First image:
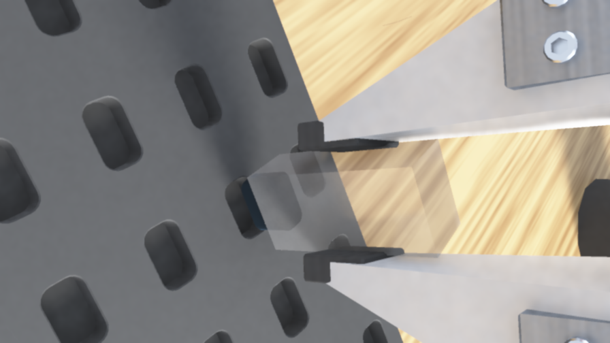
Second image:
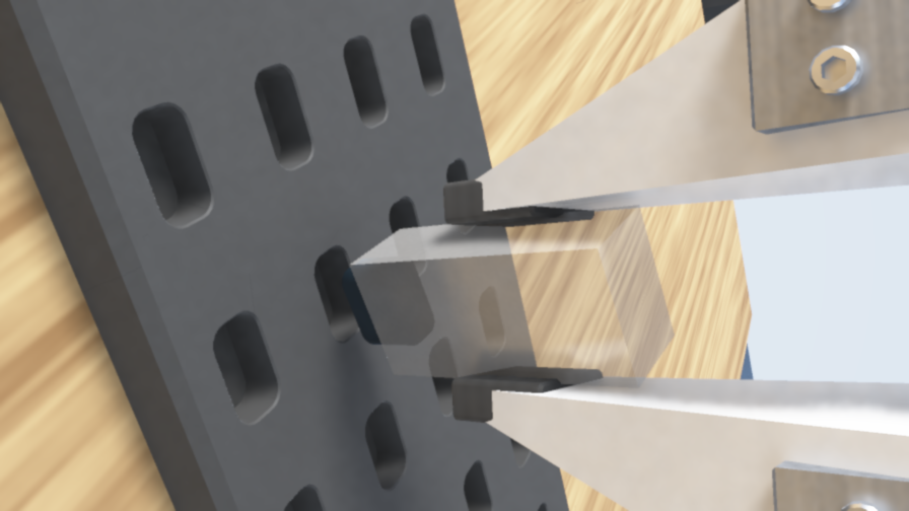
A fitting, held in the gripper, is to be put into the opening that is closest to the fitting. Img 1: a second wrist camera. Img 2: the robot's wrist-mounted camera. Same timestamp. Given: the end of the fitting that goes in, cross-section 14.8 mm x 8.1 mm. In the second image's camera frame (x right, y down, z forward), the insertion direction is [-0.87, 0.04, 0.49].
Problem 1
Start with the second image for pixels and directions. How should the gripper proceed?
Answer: Swing the fitting's back end 10 degrees further from the camera, pivoting on its tip. Roll it 2 degrees clockwise, as seen from its back end. Shift the fitting 1.4 mm toward the top of the picture. Then push it straight in.

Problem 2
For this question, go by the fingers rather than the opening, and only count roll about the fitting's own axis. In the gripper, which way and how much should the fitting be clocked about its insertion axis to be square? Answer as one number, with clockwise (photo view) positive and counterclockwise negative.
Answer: 26°

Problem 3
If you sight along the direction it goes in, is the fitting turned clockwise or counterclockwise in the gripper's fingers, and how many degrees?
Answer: Counterclockwise, 26 degrees
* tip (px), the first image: (257, 201)
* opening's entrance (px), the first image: (247, 207)
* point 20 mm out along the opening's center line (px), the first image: (293, 206)
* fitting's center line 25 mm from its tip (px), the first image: (332, 200)
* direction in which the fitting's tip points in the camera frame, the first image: [-0.78, 0.06, 0.63]
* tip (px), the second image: (366, 301)
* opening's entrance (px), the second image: (340, 294)
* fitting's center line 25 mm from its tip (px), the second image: (479, 299)
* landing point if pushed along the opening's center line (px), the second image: (342, 302)
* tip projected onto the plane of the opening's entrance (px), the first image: (245, 202)

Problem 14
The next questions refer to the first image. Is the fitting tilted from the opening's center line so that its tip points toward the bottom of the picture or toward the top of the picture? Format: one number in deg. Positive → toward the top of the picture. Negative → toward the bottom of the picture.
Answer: 1

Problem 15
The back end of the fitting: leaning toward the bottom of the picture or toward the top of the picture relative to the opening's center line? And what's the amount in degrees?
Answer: 1 degree down

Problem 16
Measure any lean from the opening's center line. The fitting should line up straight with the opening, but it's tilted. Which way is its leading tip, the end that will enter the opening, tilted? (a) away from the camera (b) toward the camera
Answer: b
